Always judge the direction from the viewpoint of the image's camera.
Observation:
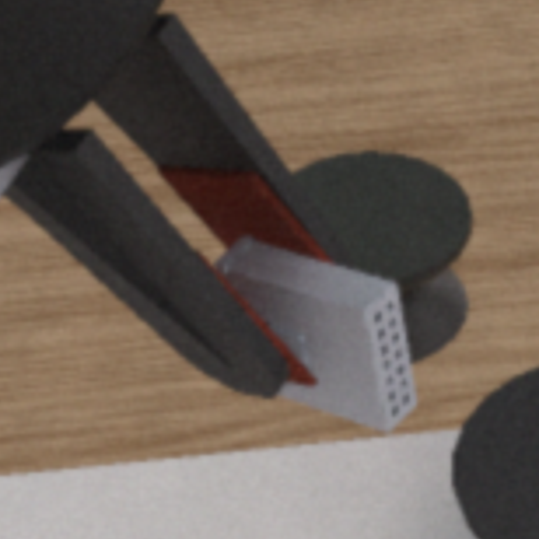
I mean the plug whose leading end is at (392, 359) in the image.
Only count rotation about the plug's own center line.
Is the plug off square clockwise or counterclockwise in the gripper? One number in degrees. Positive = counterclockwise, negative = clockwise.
-20
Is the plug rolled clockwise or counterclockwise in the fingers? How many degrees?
Clockwise, 20°
